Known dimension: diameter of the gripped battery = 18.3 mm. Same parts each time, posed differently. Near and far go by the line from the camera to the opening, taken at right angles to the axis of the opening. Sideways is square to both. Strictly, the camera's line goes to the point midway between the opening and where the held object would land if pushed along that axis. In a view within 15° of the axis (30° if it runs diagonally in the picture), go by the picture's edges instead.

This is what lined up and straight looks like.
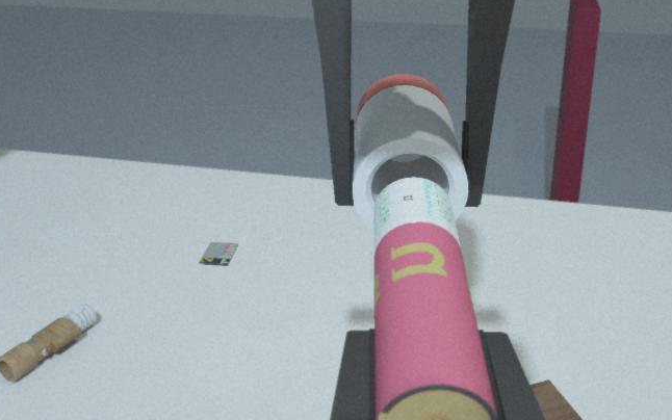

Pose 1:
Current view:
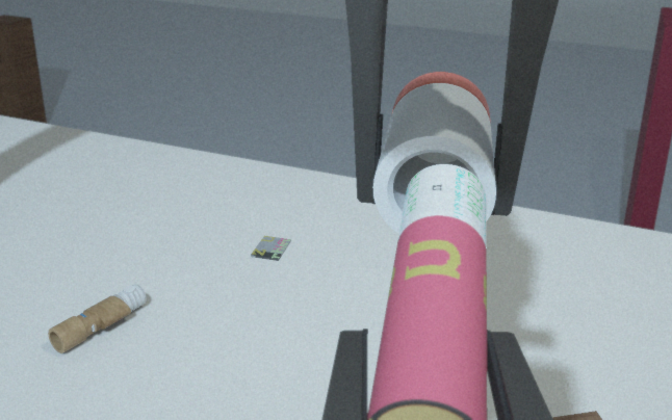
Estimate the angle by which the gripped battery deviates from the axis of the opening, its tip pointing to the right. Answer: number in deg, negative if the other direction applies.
1

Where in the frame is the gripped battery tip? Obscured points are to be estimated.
(445, 197)

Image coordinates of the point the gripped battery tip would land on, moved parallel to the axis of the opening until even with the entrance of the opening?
(446, 193)

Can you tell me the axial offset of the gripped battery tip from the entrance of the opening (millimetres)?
2 mm

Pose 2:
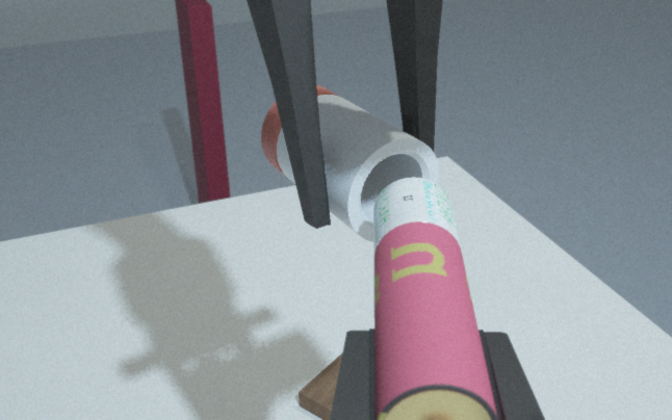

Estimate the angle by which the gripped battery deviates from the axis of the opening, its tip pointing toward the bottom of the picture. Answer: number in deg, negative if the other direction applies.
-22

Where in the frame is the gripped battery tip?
(412, 211)

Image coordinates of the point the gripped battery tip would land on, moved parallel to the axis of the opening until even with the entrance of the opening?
(380, 189)

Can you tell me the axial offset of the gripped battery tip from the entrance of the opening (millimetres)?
13 mm

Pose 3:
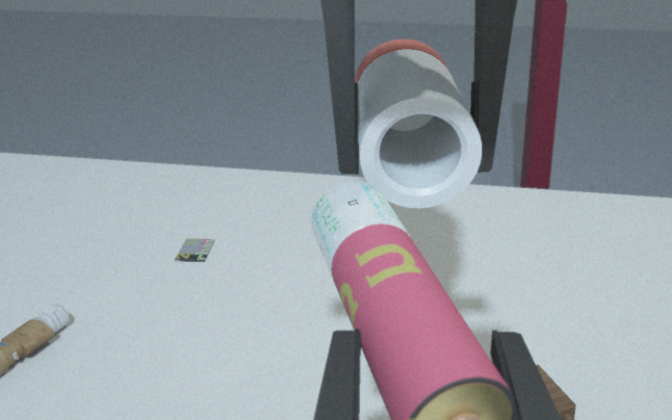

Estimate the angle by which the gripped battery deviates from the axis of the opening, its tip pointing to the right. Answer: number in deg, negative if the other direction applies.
-13

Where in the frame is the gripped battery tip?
(349, 216)

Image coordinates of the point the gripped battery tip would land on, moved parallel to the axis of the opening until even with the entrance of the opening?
(349, 203)

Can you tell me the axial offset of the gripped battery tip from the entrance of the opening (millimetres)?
6 mm

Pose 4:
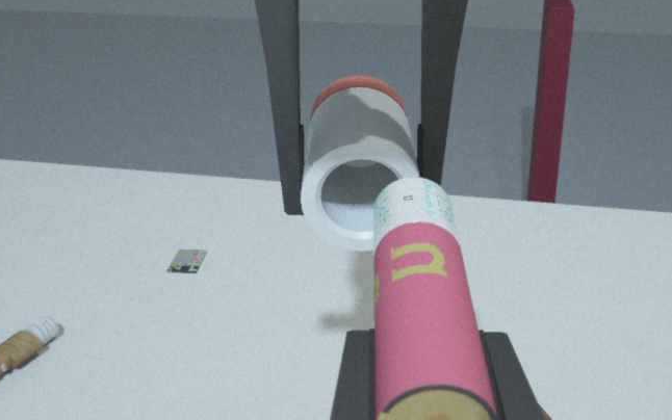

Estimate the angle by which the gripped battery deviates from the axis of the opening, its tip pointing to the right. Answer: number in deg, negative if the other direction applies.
2

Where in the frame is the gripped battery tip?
(412, 211)

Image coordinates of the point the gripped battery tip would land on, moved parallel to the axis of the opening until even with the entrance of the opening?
(412, 208)

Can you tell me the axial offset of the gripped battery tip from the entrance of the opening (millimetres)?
2 mm

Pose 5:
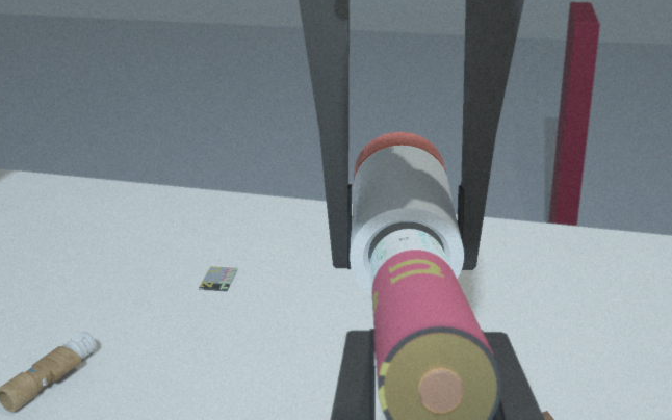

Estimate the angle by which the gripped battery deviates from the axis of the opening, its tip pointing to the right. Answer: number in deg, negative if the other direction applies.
-3

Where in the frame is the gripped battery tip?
(408, 266)

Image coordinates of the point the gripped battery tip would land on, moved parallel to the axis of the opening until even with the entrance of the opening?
(406, 248)

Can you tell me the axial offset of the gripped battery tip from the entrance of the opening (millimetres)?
8 mm

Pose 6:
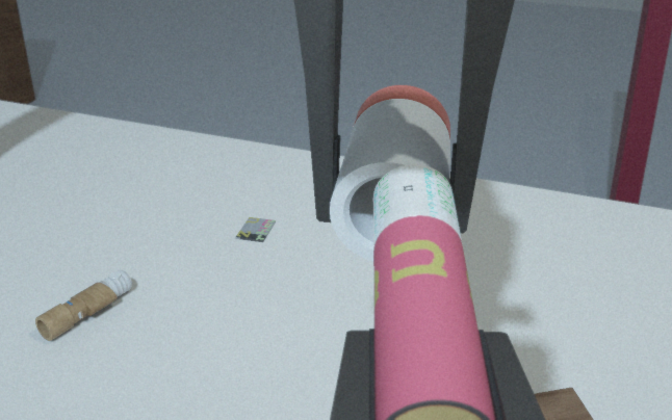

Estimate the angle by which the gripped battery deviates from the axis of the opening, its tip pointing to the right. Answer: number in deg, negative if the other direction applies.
-7

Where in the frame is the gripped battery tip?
(412, 197)

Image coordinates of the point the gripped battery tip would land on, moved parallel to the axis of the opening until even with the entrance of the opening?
(413, 193)

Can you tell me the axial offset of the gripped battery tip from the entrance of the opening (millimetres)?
2 mm

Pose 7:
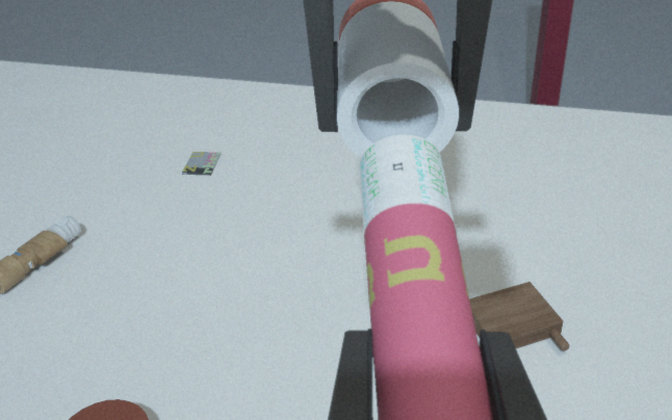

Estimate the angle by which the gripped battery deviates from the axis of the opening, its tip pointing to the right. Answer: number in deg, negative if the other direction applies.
-1

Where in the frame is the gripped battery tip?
(400, 163)

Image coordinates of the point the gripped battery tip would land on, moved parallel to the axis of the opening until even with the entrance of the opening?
(396, 134)

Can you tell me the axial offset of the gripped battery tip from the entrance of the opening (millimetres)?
12 mm
